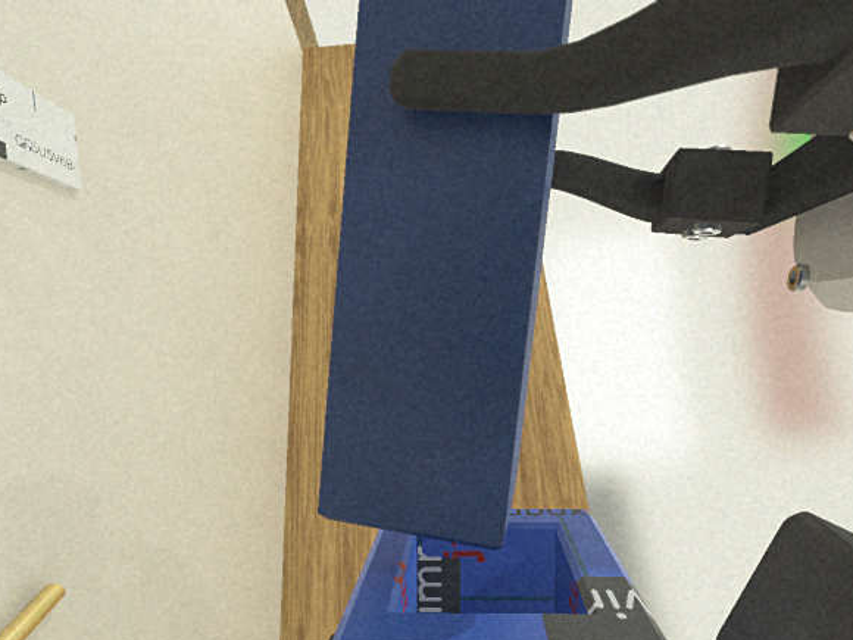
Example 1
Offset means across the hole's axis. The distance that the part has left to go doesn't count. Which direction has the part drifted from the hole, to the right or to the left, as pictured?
It has drifted to the left.
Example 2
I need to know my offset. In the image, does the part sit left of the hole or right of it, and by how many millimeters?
Left of it, 9.9 mm
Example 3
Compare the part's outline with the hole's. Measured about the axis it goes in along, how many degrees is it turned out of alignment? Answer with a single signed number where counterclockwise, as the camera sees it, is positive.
-9 degrees
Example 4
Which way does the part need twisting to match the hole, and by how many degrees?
Counterclockwise, 9°
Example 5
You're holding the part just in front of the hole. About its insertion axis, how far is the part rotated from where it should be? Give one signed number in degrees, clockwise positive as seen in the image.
+9°
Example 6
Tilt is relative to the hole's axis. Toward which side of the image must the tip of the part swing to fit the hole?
Right
